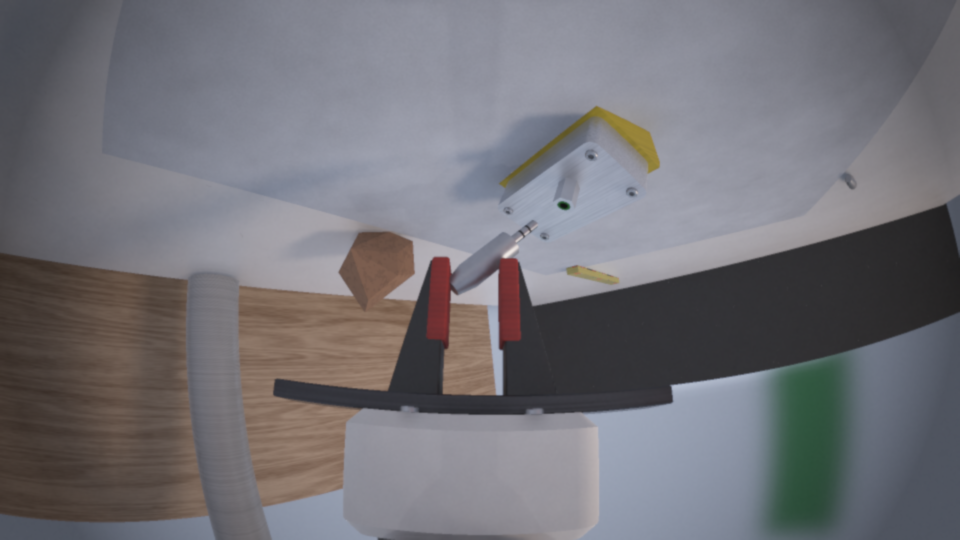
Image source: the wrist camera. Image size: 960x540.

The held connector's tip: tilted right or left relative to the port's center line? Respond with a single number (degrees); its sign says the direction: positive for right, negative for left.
28
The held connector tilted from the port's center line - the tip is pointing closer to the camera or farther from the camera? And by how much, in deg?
1° farther
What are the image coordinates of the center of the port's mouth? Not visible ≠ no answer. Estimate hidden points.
[563, 205]
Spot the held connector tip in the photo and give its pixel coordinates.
[535, 223]
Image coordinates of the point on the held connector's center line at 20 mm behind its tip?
[497, 252]
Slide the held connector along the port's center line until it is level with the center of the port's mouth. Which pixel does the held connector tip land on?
[544, 196]
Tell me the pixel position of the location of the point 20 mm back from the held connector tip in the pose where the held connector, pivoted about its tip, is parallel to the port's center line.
[520, 266]
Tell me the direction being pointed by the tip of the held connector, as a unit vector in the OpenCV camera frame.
[0.74, -0.58, 0.33]
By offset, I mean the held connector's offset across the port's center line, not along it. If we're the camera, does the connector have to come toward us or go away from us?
away from us
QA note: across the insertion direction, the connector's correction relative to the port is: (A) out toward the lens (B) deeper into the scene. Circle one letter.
B
